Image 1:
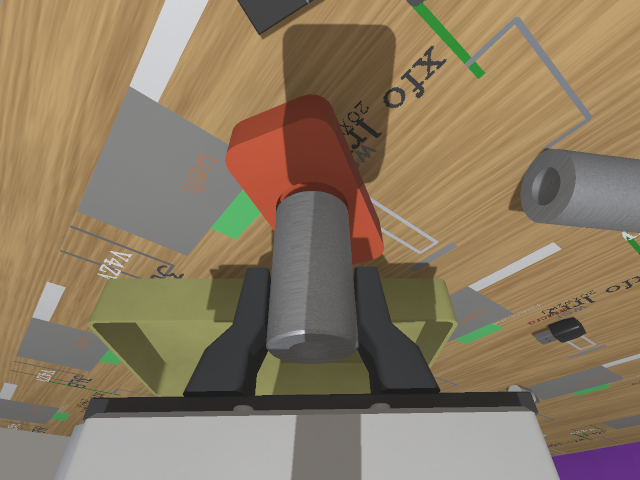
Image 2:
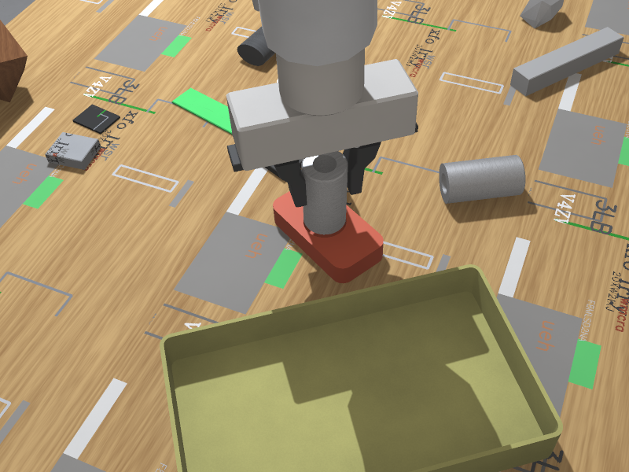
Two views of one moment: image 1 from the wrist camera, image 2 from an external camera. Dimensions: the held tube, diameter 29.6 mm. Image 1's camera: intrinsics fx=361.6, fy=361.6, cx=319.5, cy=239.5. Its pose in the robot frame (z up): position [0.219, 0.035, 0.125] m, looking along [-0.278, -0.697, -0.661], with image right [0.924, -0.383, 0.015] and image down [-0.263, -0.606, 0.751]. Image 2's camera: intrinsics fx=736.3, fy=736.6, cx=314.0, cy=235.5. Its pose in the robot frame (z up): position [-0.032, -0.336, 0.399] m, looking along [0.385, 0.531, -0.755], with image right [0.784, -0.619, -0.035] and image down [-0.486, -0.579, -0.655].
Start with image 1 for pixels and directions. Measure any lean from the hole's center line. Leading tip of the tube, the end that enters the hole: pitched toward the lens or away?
Toward the lens
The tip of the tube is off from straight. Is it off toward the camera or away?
toward
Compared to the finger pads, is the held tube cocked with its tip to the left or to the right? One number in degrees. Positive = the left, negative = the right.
0
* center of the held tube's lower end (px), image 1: (312, 216)
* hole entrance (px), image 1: (312, 210)
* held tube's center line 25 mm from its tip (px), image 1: (312, 267)
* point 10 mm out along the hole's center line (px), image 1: (312, 227)
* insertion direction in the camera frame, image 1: [-0.01, -0.75, 0.66]
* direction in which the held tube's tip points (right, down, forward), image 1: [-0.01, -0.81, 0.59]
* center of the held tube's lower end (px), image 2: (324, 217)
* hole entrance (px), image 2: (324, 221)
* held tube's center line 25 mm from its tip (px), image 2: (324, 194)
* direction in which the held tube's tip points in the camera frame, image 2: [0.01, 0.59, 0.81]
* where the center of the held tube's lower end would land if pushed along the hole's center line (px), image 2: (324, 221)
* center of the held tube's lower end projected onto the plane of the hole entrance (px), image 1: (312, 209)
